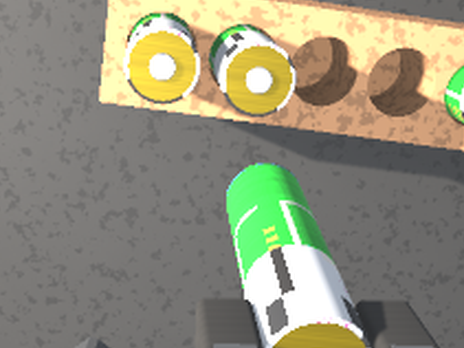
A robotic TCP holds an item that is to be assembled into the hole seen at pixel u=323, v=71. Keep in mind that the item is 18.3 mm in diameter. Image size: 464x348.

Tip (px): (263, 197)
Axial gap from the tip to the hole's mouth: 44 mm
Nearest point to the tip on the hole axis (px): (364, 101)
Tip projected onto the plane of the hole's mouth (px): (243, 150)
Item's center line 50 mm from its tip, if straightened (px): (302, 289)
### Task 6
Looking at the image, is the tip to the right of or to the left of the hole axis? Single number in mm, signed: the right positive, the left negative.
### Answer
-23
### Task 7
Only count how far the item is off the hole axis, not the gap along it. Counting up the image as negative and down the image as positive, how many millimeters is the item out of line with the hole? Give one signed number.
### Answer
+23 mm
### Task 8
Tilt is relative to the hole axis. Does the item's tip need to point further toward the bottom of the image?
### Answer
Yes
